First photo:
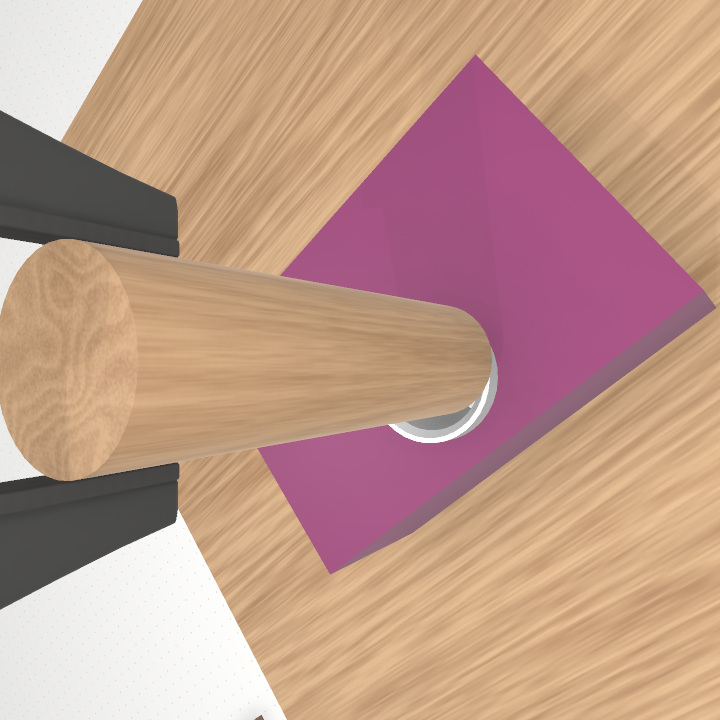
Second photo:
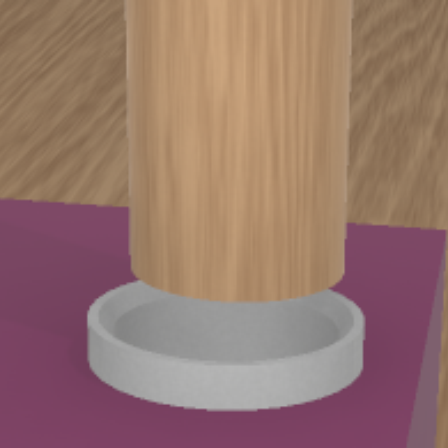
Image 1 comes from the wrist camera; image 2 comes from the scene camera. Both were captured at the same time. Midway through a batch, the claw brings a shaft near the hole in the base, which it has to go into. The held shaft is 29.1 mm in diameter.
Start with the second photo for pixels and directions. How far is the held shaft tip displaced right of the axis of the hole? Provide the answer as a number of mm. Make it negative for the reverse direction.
1.5
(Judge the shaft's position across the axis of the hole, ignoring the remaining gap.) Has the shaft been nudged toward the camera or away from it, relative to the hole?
Away from it
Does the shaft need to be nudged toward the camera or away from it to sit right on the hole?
Toward it
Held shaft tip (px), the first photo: [439, 359]
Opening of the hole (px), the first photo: [426, 376]
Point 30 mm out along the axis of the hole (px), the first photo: [369, 379]
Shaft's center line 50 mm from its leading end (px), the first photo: [332, 359]
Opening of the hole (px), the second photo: [227, 315]
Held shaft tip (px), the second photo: [238, 266]
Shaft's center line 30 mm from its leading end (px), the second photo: [239, 45]
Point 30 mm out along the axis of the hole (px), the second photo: [227, 93]
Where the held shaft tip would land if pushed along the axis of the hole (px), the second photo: [238, 297]
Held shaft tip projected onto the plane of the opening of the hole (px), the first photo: [446, 359]
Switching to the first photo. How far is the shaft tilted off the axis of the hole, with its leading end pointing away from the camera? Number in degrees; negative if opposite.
0
